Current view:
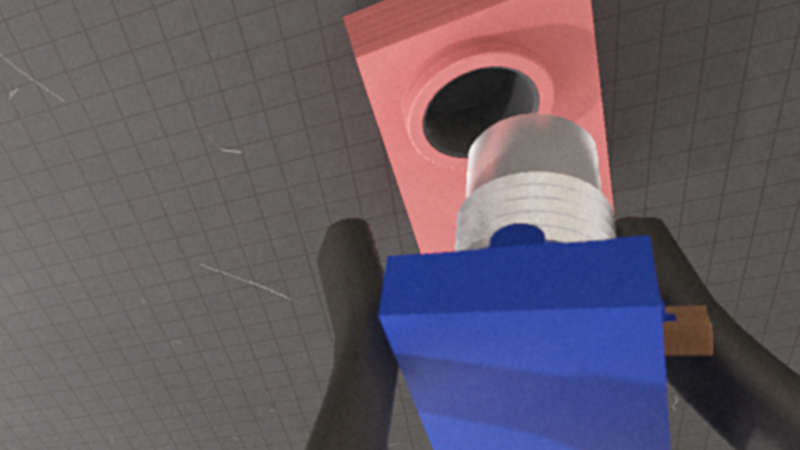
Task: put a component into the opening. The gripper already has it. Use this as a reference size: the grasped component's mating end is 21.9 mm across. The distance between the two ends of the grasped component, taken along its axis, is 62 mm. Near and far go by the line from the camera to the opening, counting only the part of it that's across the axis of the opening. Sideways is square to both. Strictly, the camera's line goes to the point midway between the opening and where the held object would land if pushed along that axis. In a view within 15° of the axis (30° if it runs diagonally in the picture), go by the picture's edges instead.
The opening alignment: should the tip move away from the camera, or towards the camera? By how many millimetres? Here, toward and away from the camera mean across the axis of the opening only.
2.4 mm away
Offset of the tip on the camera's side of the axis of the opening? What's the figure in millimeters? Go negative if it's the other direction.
2.4
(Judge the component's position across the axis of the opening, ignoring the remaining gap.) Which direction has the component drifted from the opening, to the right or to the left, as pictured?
It has drifted to the right.
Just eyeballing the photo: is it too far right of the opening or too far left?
It's too far right.
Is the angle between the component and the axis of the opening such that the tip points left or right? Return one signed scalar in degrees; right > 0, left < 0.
15
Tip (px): (530, 155)
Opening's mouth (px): (479, 114)
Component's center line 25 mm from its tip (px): (532, 247)
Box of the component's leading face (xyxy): [471, 113, 592, 194]
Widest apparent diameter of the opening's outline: 114 px
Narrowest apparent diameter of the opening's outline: 79 px
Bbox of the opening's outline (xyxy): [426, 69, 535, 155]
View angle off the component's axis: 40°
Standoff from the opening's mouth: 22.3 mm
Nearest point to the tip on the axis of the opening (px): (510, 174)
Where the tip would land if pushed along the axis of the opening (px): (496, 96)
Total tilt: 16°
